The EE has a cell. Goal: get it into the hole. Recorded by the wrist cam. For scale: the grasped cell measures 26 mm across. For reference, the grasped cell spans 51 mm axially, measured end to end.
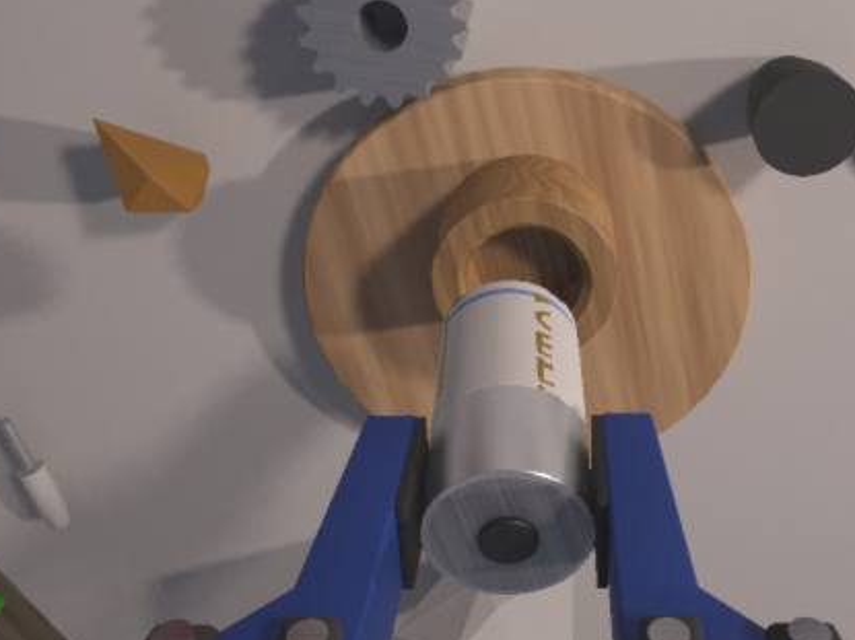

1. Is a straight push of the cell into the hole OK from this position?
No. Tilt the cell's back end 2 degrees left and 3 degrees toward the camera, pivoting on its leading end. Move the cell 2.4 mm right and 5.4 mm away from the camera. Then guide it straight in.

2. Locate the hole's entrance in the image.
(524,284)

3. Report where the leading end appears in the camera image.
(509,336)

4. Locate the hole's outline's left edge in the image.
(466,279)

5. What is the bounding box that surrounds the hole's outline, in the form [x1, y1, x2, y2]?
[466, 231, 583, 333]

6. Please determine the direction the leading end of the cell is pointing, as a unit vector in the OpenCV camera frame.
[-0.02, -0.50, 0.87]

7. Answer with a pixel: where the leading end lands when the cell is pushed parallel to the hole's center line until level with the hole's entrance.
(515,262)

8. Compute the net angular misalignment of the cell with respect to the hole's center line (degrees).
4 degrees
